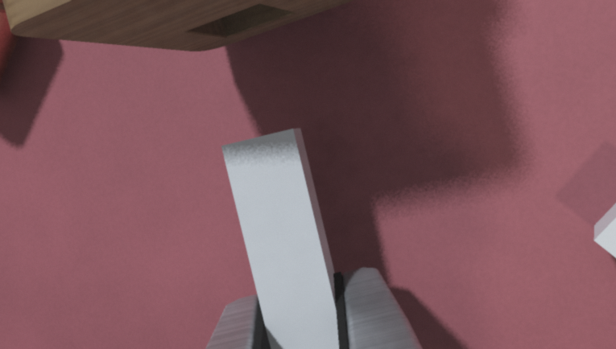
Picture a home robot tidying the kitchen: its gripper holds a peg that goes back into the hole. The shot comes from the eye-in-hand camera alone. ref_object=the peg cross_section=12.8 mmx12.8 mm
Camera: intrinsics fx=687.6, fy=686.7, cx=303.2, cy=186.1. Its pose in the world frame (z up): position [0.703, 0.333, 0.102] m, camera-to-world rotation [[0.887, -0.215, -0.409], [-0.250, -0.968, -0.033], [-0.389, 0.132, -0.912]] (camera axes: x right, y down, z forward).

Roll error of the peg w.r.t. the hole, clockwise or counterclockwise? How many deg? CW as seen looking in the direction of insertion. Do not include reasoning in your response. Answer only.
Clockwise, 18°
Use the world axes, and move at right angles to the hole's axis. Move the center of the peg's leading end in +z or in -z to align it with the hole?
+z
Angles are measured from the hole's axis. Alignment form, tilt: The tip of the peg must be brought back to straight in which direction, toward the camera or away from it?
The tip must be brought back 2° away from the camera.
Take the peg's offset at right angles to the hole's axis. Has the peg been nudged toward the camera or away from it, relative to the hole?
Away from it
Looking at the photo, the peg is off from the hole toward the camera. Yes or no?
No
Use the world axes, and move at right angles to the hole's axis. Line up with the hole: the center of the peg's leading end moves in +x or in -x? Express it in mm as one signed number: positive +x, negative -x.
3
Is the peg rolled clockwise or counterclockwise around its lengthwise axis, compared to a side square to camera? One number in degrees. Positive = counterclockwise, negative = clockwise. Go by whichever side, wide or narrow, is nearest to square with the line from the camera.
9
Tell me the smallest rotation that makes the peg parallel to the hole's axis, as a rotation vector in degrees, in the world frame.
[-1, 0, 2]
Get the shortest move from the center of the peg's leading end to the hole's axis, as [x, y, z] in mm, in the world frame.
[2.6, 0.0, 1.8]
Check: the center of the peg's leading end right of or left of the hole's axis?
Left
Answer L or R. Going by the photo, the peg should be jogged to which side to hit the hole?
R
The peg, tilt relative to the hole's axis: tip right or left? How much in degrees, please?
Right, 1°
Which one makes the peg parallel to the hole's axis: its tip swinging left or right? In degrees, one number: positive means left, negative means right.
1
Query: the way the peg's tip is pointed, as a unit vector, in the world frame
[0.03, 1.00, 0.02]
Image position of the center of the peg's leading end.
(262, 136)
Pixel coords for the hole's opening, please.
(241, 22)
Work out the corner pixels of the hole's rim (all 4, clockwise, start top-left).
(185, 31), (258, 4), (295, 13), (227, 37)
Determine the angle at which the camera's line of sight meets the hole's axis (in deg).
78°
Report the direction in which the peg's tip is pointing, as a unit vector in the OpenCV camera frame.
[-0.23, -0.97, -0.06]
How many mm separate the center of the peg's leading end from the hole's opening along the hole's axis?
20 mm
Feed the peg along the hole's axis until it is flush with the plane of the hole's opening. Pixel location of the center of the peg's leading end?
(234, 27)
